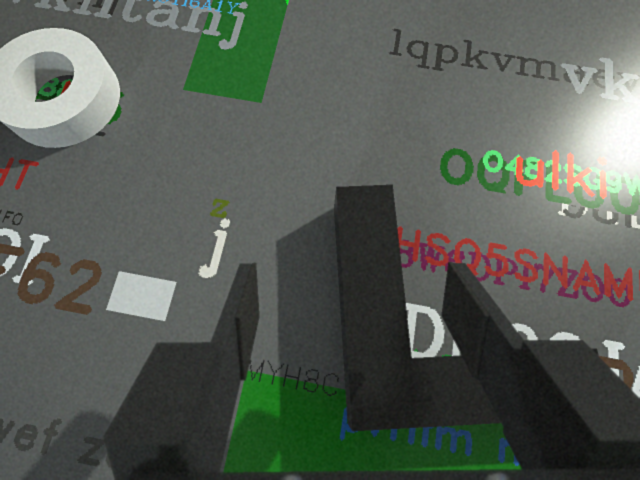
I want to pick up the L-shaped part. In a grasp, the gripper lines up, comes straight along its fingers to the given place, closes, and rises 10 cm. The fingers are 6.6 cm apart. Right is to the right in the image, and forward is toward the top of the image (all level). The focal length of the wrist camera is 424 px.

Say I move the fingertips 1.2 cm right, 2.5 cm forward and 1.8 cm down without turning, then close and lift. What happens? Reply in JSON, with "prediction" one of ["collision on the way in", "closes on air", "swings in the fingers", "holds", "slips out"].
{"prediction": "closes on air"}

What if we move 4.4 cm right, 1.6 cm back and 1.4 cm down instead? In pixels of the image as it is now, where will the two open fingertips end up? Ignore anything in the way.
(377, 339) and (552, 338)

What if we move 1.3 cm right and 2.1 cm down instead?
(296, 300) and (460, 299)
